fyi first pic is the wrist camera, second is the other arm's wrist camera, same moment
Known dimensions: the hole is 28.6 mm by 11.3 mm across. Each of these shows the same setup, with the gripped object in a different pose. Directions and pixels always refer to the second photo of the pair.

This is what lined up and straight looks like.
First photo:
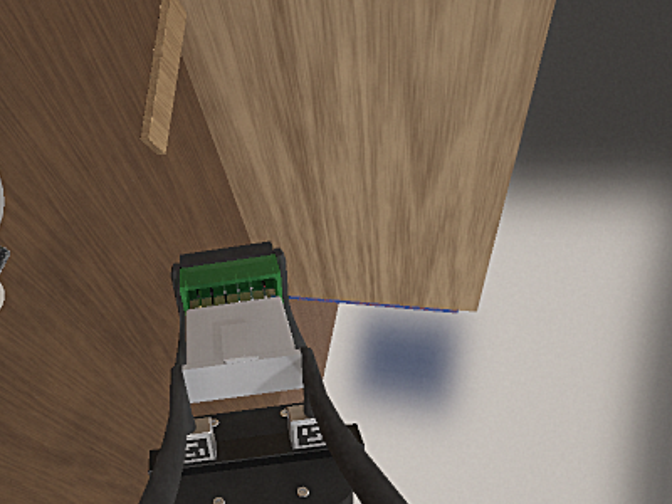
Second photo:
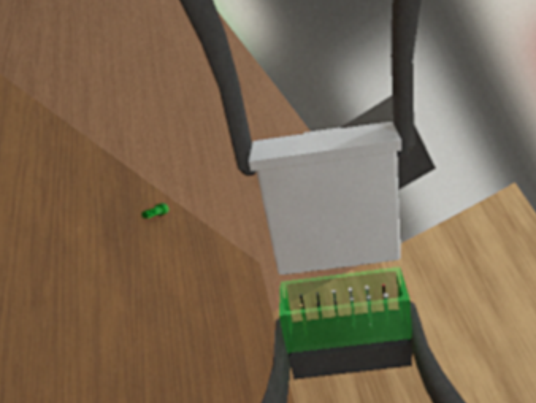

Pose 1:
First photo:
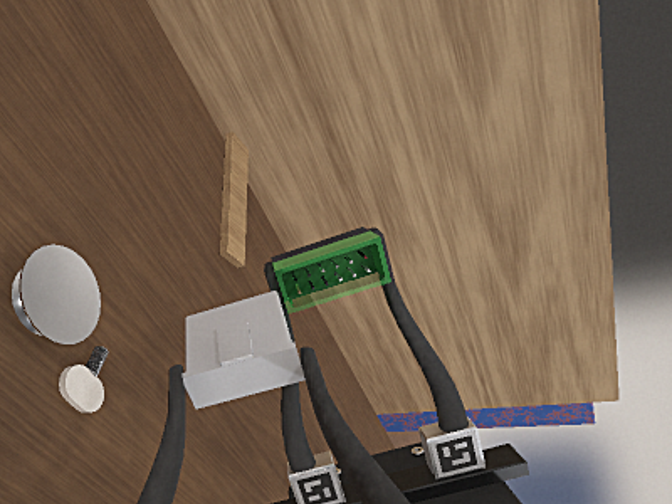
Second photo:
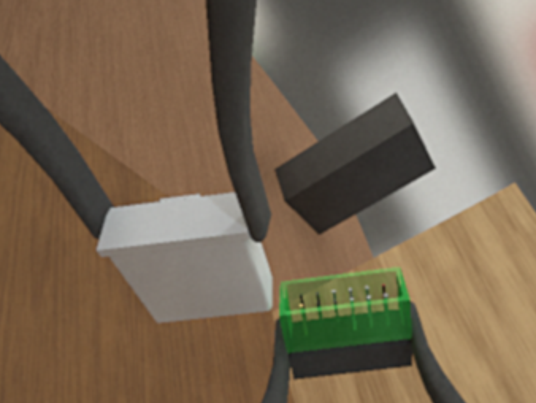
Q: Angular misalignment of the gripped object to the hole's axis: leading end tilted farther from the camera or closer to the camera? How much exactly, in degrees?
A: 18° farther

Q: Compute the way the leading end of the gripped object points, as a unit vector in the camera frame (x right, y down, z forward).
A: [0.13, 0.60, 0.79]
